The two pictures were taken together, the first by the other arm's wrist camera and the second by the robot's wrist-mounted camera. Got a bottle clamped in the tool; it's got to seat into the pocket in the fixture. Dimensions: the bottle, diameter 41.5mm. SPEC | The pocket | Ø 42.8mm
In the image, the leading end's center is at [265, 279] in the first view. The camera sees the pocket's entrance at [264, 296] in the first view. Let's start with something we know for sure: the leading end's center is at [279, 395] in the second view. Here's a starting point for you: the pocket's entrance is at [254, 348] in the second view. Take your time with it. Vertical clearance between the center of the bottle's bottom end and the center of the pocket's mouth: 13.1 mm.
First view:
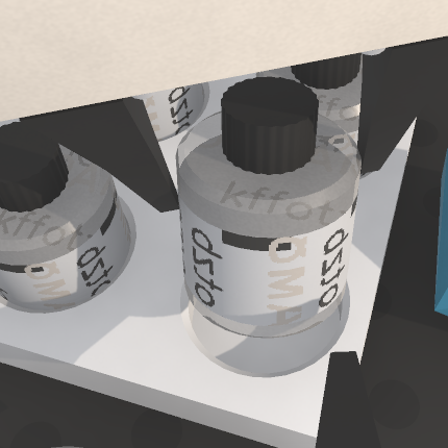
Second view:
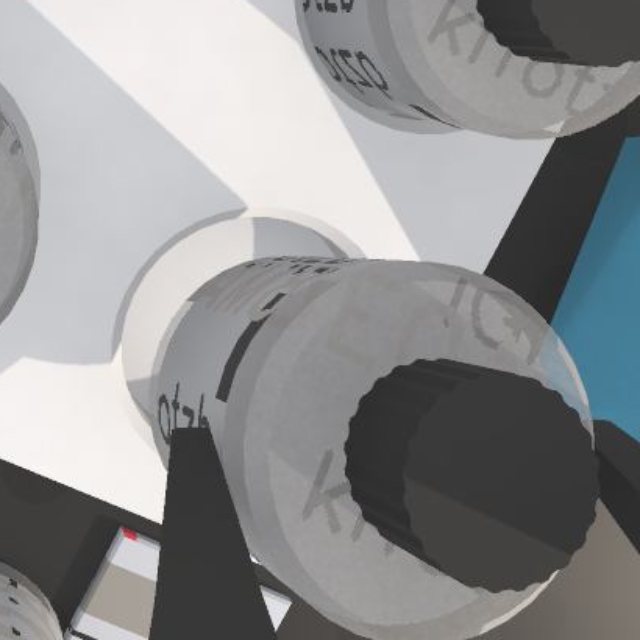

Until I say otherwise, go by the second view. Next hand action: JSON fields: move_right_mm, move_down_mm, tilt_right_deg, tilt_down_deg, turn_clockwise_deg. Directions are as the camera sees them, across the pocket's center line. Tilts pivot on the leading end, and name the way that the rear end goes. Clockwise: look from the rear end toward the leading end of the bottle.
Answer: {"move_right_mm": 0.0, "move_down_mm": -2.6, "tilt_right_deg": -4, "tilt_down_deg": 13, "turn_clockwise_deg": 0}
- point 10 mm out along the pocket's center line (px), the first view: [263, 277]
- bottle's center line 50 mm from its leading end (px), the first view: [269, 115]
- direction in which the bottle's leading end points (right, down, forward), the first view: [-0.01, 0.80, 0.60]
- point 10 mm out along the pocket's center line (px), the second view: [274, 371]
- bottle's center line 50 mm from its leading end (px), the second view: [479, 472]
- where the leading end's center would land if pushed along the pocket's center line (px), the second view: [253, 364]
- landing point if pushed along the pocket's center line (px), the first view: [266, 304]

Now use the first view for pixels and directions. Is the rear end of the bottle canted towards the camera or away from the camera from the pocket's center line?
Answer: away

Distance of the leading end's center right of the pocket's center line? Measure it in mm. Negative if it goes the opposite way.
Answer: +0.3
